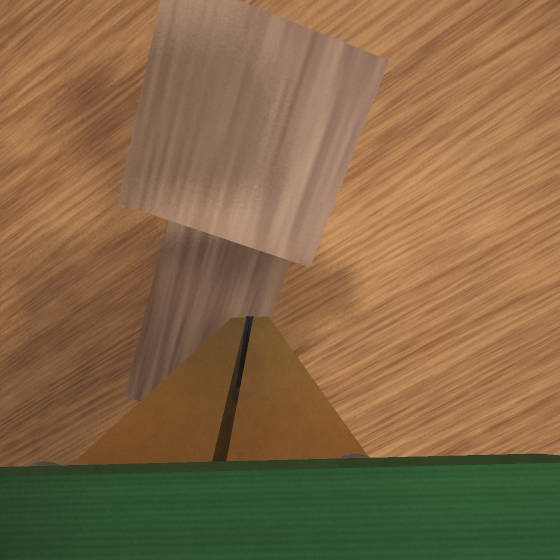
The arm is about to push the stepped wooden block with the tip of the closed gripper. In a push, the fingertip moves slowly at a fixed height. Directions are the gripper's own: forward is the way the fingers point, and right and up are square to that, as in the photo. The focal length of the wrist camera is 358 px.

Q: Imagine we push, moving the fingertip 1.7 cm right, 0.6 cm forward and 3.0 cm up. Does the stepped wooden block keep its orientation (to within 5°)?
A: No.

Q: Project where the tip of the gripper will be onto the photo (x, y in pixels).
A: [309, 213]

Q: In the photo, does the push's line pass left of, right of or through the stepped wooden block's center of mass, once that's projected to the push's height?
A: Right of it

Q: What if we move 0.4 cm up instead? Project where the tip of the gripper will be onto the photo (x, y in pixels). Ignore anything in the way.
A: [249, 313]

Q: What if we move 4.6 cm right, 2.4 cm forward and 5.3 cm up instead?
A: [408, 112]
